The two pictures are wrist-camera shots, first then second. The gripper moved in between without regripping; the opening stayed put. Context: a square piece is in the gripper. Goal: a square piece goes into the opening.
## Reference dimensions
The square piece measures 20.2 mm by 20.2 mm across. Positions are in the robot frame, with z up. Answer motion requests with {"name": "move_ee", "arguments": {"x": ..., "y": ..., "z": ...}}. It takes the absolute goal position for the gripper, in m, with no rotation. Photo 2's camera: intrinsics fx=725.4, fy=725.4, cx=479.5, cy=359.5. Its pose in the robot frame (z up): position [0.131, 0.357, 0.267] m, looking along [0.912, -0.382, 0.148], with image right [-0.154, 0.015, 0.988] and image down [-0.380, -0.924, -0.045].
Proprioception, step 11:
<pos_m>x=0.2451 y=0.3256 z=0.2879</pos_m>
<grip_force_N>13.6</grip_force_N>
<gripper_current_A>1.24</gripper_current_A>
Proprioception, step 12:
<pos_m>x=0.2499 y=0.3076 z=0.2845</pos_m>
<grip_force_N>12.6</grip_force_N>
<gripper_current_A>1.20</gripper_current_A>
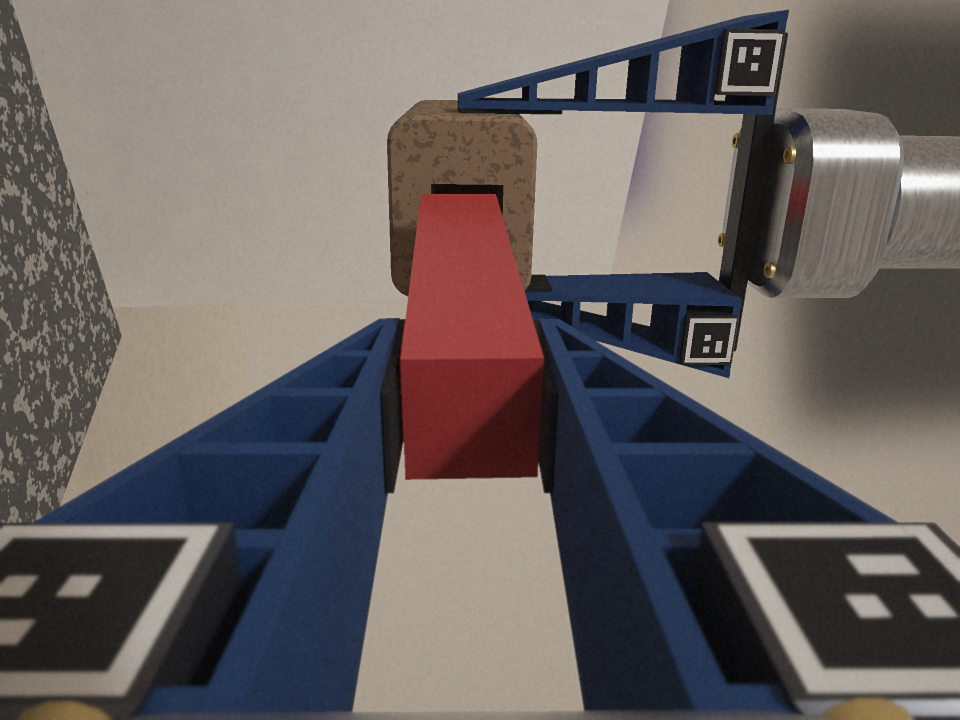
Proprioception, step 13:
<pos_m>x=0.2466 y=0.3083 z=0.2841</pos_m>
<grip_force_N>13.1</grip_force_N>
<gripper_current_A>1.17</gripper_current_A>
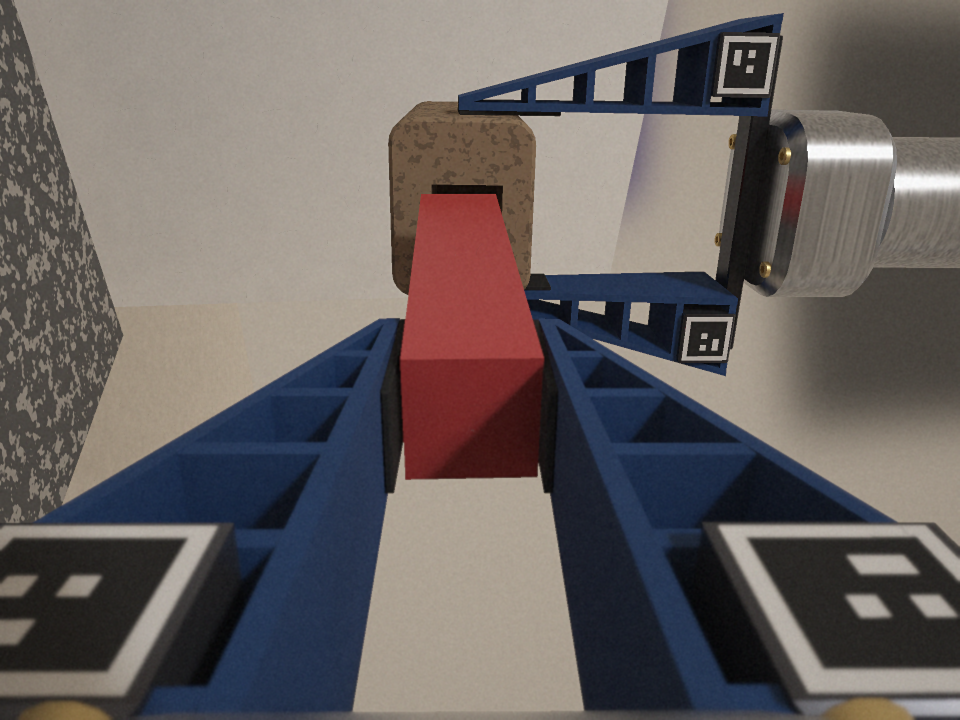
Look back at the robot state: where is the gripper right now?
x=0.2466 y=0.3083 z=0.2841
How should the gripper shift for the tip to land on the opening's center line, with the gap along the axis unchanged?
{"name": "move_ee", "arguments": {"x": 0.2463, "y": 0.3082, "z": 0.2864}}
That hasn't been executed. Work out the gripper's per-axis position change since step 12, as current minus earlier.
x=-0.0033 y=0.0007 z=-0.0004
